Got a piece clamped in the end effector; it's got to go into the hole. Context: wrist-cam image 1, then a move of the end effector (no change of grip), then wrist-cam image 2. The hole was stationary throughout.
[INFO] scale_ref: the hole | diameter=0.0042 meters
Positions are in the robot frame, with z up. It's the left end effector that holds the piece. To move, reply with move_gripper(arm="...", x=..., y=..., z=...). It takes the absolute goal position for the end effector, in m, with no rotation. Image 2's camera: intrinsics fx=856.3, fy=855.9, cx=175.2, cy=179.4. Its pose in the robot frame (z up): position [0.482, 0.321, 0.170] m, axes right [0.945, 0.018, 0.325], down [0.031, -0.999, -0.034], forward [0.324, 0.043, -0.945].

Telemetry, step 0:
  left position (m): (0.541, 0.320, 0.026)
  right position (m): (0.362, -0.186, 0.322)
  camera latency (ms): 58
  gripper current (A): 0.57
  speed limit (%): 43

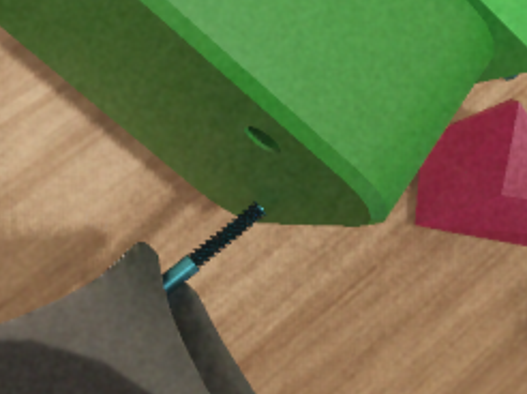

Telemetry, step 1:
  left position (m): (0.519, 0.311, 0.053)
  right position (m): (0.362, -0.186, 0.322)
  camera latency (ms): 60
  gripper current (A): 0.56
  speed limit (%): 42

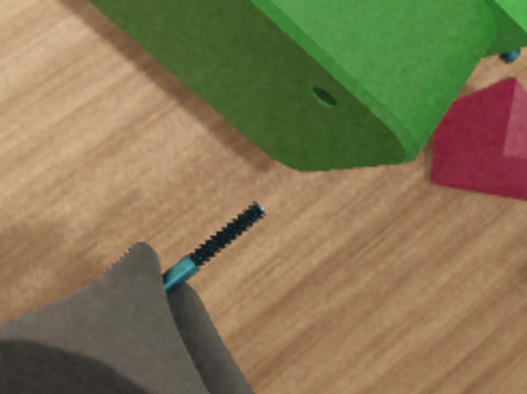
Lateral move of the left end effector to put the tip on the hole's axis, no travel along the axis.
move_gripper(arm="left", x=0.519, y=0.311, z=0.046)

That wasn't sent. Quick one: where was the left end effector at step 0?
(0.541, 0.320, 0.026)
